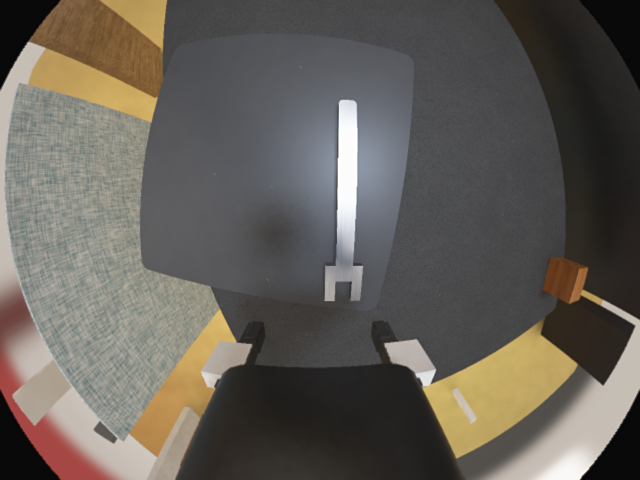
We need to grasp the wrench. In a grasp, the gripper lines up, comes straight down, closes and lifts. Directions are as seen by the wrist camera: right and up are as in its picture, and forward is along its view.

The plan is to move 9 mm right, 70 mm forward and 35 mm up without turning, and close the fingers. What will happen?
It's held firmly, and lifts cleanly.
